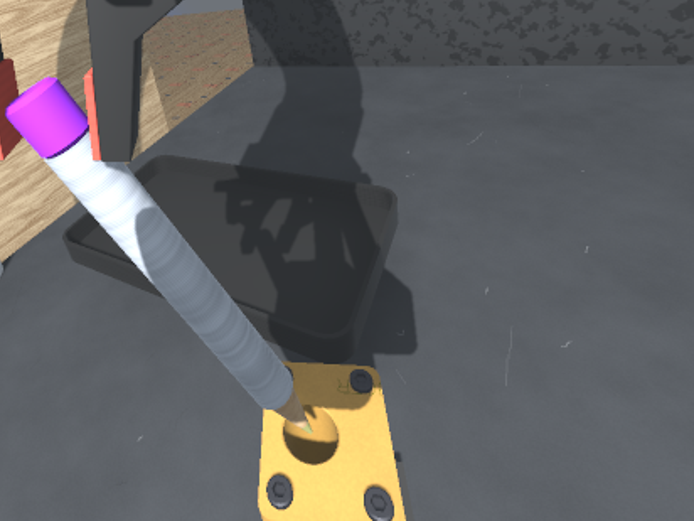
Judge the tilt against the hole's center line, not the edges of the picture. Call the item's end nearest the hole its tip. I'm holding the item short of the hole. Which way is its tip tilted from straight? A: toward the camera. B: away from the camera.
B
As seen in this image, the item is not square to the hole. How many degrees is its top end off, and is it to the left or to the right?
19 degrees, to the left
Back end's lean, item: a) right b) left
b
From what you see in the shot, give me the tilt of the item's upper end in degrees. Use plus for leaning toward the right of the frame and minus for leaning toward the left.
-19°
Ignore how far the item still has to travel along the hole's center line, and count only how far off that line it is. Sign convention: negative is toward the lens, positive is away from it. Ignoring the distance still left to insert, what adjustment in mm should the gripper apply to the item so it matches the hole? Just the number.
3.2
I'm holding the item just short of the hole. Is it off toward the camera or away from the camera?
It's off toward the camera.
